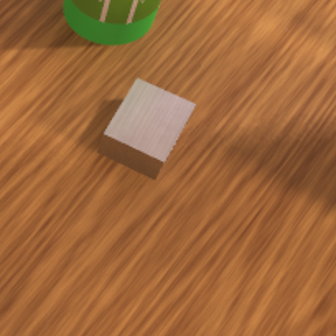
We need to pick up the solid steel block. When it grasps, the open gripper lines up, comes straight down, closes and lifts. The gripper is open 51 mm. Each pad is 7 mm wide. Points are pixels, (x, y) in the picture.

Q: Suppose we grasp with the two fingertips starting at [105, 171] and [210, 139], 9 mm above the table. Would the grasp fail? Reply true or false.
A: true
